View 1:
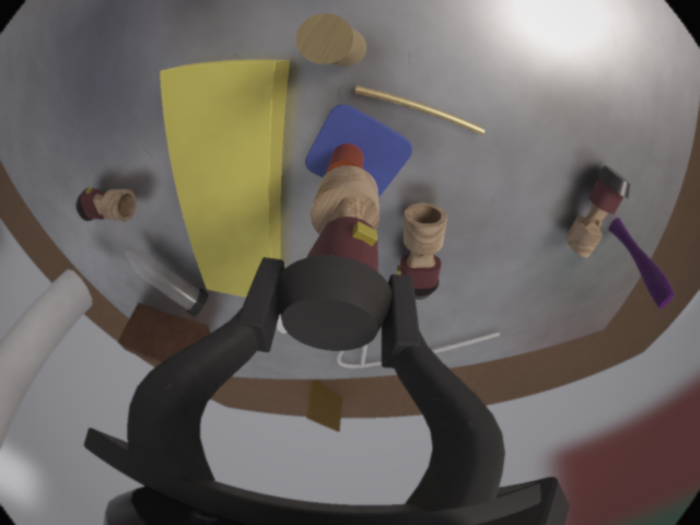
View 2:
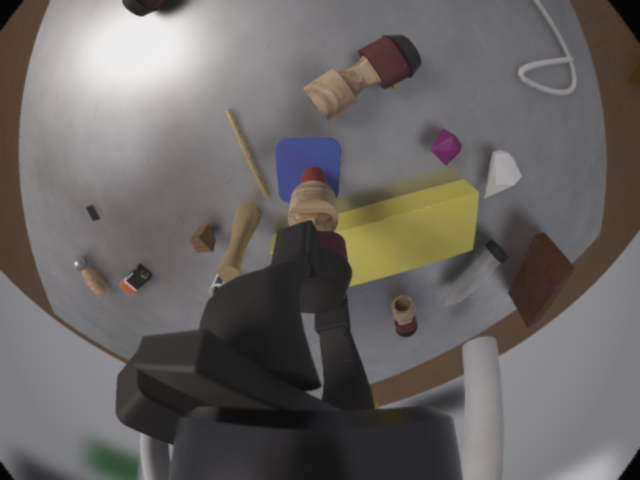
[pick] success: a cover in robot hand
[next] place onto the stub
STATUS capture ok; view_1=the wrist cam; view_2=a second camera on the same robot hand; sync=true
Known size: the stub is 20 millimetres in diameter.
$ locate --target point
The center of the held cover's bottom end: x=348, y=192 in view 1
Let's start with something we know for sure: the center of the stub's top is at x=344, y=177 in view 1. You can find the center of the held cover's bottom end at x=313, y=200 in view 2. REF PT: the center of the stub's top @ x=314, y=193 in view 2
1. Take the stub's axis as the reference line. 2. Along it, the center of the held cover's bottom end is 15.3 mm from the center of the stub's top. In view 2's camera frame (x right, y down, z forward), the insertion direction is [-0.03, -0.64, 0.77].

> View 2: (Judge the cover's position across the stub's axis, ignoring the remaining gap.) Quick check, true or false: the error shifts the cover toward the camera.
True
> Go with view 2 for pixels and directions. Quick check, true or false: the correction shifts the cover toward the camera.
False
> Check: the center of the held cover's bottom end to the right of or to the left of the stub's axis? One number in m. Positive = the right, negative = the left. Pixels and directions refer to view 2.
-0.001
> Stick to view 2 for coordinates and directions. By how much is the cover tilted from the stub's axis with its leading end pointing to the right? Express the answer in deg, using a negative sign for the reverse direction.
+1
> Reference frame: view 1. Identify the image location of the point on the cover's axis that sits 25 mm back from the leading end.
x=344, y=220
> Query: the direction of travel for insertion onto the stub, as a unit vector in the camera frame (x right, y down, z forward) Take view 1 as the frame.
[0.07, -0.72, 0.69]
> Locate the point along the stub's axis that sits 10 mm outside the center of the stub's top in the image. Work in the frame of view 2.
x=314, y=200
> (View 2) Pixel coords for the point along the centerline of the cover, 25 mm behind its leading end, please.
x=313, y=222
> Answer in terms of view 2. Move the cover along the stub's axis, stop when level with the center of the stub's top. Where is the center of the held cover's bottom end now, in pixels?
x=312, y=190
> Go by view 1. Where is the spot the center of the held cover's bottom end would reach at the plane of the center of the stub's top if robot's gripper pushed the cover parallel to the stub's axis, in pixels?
x=350, y=178
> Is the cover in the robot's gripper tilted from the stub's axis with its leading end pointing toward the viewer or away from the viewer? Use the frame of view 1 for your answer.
Away
